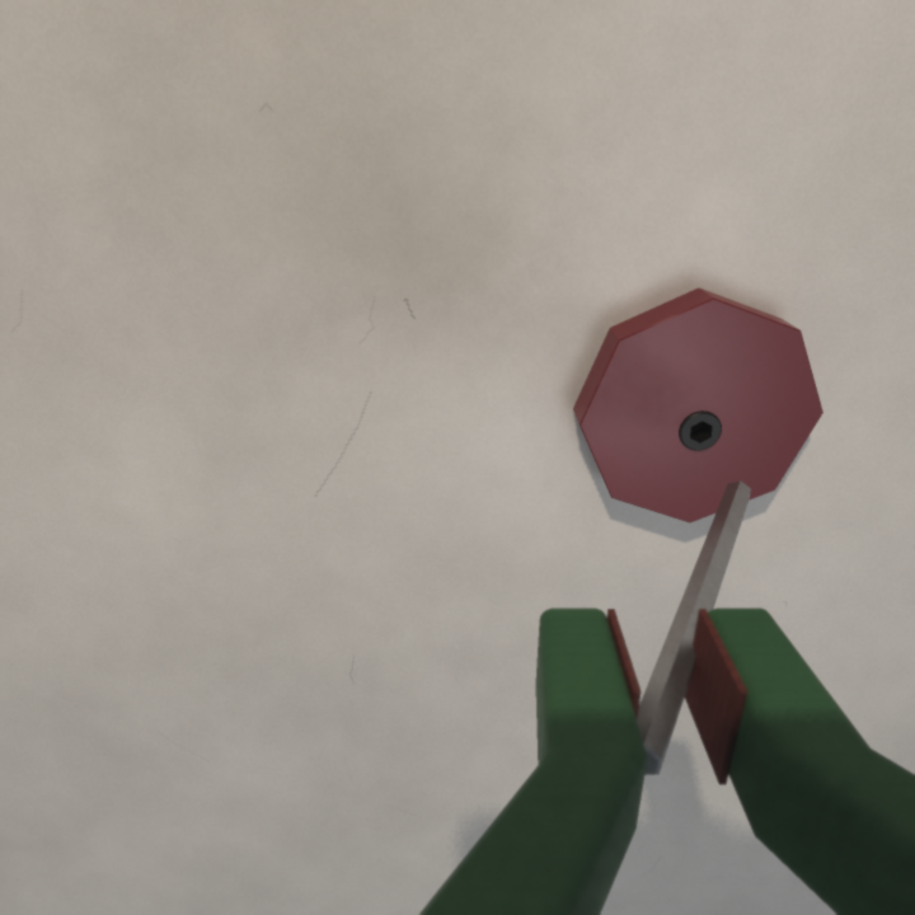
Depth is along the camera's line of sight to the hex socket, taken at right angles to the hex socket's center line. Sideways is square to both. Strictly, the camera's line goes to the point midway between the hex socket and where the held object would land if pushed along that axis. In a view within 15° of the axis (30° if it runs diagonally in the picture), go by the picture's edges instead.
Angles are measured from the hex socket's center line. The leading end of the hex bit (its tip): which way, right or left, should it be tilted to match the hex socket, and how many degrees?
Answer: Left, 21°
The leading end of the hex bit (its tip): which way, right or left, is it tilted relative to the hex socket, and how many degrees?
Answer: Right, 21°
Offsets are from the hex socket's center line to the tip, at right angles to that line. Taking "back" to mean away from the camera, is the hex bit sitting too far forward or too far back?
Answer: too far back
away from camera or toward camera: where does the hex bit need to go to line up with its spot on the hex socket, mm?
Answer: toward camera, 1.0 mm
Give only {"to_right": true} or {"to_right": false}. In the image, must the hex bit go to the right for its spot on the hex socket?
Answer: {"to_right": true}
